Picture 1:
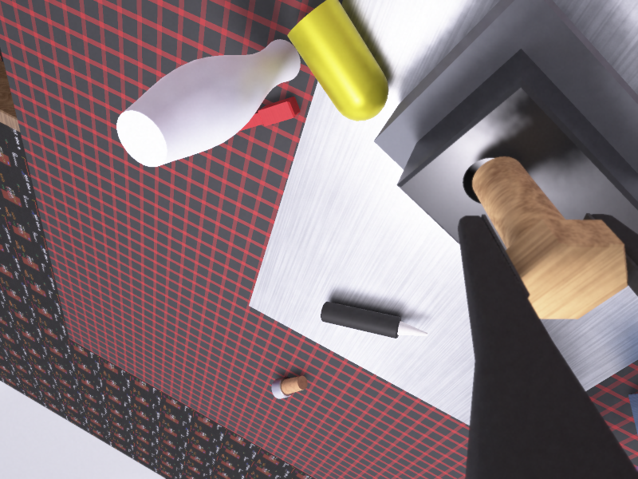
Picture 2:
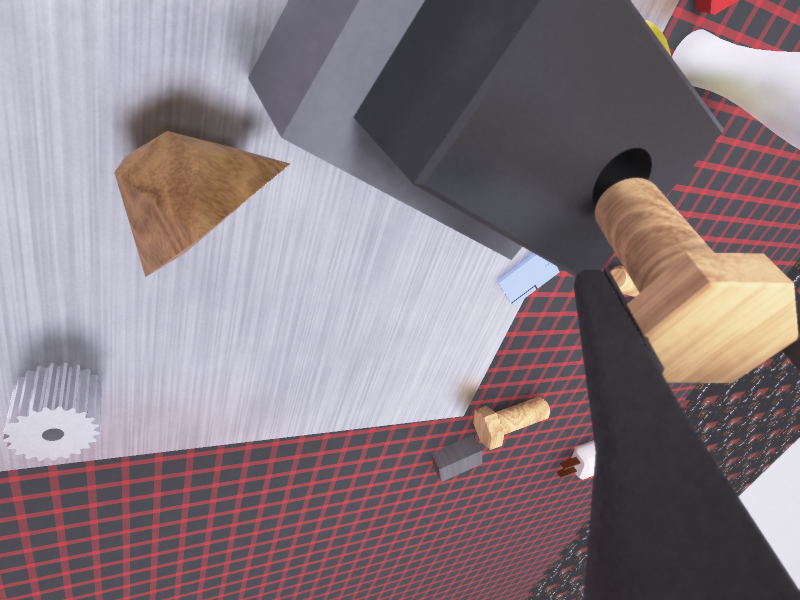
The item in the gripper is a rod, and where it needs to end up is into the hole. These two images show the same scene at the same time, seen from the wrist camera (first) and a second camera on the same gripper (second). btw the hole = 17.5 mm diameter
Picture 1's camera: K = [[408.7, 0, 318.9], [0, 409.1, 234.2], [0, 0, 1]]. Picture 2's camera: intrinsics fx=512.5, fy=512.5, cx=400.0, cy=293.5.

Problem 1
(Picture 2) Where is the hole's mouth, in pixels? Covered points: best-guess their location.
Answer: (622, 181)
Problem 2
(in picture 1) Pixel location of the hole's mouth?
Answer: (490, 182)
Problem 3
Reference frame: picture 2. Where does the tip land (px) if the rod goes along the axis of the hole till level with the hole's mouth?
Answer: (615, 197)
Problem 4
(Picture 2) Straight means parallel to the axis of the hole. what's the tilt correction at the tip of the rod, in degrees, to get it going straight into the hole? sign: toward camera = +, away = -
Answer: +19°
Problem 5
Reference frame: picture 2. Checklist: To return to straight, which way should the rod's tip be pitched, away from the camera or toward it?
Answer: The tip should be pitched 19° toward the camera.
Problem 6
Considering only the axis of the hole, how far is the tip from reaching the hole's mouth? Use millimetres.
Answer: 3.2 mm
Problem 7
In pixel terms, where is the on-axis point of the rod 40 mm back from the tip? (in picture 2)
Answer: (698, 305)
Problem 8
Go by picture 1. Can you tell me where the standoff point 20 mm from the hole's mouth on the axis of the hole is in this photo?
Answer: (486, 213)
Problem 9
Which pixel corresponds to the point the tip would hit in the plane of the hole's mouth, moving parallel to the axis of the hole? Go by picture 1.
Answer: (495, 171)
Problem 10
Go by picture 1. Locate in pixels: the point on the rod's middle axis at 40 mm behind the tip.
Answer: (551, 258)
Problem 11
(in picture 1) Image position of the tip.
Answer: (495, 175)
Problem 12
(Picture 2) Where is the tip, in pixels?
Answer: (624, 203)
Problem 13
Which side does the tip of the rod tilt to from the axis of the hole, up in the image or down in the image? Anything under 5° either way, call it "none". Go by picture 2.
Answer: up
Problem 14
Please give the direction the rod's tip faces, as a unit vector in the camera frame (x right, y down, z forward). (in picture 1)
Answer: [-0.01, -0.62, 0.79]
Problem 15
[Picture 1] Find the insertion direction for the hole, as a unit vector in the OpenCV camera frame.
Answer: [0.36, -0.56, 0.75]
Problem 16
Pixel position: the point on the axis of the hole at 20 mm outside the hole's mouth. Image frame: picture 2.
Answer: (684, 221)
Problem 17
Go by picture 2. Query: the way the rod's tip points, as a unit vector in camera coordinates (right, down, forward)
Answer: [-0.01, -0.62, 0.79]
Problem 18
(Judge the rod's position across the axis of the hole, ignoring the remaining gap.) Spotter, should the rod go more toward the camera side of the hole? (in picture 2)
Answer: Yes
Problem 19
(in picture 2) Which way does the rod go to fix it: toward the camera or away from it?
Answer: Toward the camera, 1.8 mm.
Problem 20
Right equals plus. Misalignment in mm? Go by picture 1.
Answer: 1.3 mm
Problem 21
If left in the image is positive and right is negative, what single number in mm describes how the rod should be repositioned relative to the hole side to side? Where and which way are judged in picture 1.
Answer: +1.3 mm
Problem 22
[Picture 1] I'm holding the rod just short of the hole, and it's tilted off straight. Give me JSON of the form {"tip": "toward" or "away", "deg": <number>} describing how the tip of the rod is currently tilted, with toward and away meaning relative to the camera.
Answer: {"tip": "toward", "deg": 5}
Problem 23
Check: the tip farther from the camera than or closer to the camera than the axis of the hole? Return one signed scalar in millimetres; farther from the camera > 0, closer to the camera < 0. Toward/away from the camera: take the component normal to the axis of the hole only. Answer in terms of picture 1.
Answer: -4.1
